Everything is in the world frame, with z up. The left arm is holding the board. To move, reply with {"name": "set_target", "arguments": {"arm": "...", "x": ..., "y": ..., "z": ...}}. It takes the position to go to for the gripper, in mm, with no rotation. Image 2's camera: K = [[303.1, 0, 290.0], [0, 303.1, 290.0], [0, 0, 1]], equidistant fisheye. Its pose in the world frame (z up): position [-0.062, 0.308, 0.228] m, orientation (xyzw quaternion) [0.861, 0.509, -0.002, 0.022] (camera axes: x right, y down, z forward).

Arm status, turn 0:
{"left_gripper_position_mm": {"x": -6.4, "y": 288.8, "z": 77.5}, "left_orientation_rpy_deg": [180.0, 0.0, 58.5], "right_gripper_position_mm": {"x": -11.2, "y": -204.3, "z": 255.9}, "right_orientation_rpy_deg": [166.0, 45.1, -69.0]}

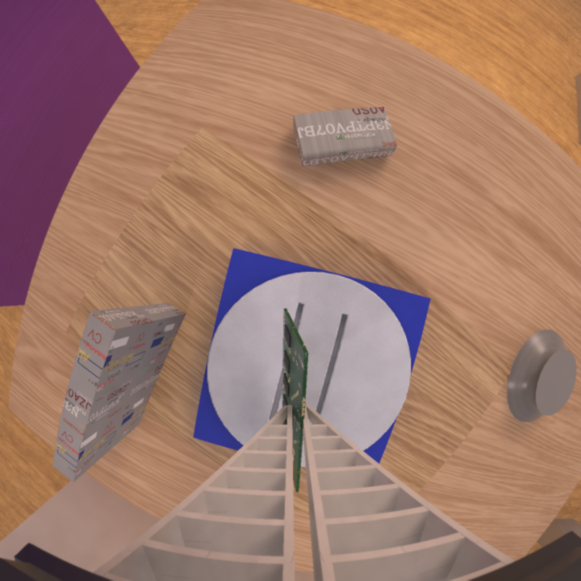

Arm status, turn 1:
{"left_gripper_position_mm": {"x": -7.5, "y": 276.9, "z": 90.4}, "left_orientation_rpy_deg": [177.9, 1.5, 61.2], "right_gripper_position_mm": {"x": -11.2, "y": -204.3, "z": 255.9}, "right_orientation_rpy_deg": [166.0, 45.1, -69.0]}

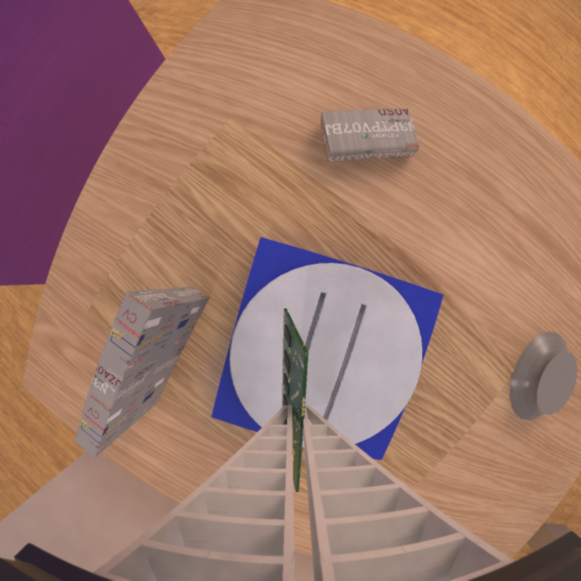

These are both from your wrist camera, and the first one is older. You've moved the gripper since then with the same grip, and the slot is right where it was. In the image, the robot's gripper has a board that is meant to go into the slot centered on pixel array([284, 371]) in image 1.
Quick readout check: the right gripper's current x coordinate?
-11.2 mm
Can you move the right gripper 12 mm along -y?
{"name": "set_target", "arguments": {"arm": "right", "x": -11.2, "y": -216.3, "z": 255.9}}
